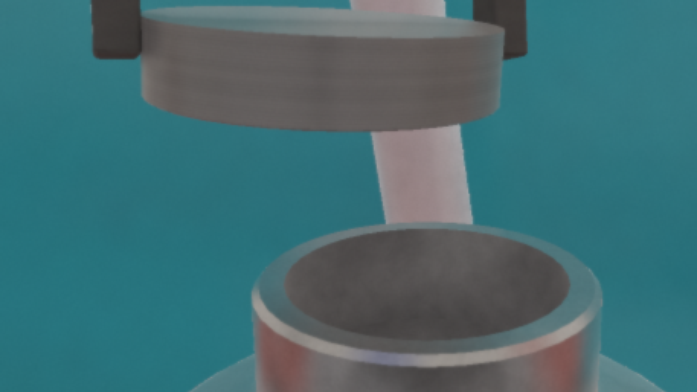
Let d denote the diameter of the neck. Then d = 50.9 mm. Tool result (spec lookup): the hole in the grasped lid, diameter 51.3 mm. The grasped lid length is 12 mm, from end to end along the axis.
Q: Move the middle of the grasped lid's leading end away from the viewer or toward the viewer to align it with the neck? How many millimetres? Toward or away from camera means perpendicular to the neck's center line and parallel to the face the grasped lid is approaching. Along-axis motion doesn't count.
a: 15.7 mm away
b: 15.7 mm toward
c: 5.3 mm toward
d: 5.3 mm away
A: b
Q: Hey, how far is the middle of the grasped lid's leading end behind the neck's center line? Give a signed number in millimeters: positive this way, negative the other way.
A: 15.7
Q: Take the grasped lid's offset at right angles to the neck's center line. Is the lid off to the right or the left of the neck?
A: It's off to the left.
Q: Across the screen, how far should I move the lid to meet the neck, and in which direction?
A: 15.1 mm to the right
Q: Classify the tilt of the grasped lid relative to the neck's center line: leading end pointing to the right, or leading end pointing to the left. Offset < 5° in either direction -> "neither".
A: neither
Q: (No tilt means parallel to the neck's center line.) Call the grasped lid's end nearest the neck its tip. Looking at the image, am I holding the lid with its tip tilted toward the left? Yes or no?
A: Yes
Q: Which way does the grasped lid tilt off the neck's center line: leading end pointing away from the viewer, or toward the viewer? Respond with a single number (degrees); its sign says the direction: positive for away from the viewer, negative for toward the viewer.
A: -0.3
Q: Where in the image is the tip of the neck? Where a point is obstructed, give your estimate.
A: (427, 275)
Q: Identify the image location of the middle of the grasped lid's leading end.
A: (325, 95)
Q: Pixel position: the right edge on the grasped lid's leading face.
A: (496, 102)
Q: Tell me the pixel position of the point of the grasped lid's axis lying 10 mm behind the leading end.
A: (327, 32)
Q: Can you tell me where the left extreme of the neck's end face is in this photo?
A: (260, 279)
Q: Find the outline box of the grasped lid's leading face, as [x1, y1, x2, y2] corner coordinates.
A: [142, 71, 498, 132]
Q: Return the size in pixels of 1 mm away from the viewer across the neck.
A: 2.6
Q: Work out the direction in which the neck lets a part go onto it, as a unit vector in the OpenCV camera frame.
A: [0.00, 0.97, 0.22]
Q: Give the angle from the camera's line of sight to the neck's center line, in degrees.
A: 67.6
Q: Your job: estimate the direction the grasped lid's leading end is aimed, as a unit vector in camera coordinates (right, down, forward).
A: [-0.05, 0.98, 0.21]
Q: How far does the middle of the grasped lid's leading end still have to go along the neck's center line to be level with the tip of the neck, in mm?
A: 24.3 mm
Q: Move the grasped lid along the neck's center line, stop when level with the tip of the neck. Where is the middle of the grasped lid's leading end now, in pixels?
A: (329, 240)
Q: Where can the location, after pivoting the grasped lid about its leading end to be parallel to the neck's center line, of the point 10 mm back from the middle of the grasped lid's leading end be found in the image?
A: (323, 32)
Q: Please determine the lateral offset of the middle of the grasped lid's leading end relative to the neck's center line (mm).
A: 21.8
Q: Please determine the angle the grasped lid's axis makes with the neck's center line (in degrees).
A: 3.1
